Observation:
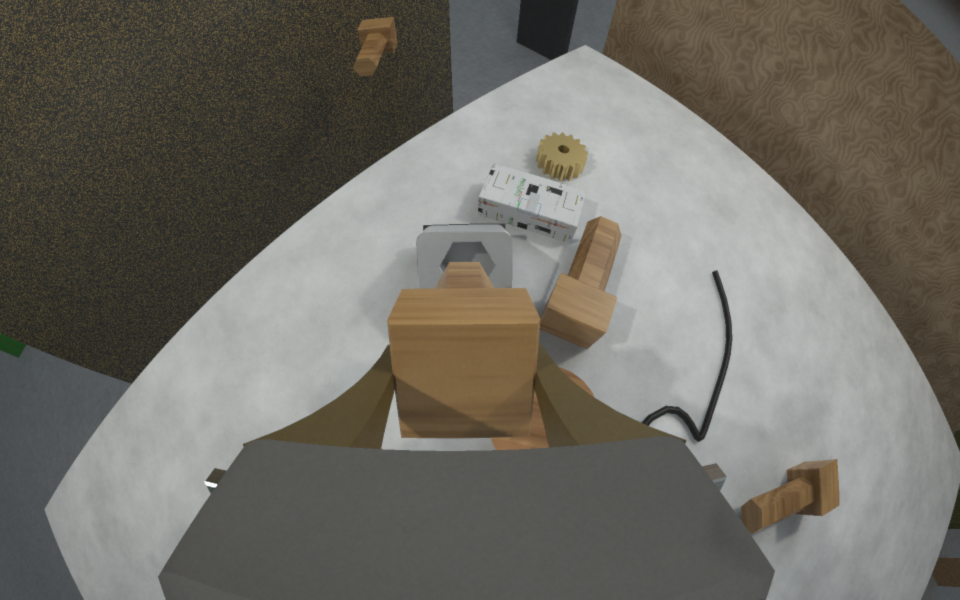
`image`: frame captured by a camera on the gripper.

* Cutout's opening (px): (467,266)
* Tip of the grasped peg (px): (464,286)
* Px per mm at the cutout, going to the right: 1.4
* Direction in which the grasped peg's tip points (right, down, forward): [-0.04, -0.35, 0.94]
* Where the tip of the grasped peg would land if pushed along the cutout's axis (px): (464,269)
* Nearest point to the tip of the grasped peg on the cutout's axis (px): (467,282)
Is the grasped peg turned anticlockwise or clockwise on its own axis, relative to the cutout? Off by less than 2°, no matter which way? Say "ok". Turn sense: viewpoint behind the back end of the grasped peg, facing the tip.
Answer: ok
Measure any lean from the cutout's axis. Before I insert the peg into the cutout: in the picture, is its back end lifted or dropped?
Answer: Dropped
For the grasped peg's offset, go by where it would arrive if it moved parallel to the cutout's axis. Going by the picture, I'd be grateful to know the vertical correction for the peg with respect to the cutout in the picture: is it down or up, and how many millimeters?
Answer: Up, 2 mm
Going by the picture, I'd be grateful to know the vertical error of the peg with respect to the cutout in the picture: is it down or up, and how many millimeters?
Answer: Down, 2 mm
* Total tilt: 4°
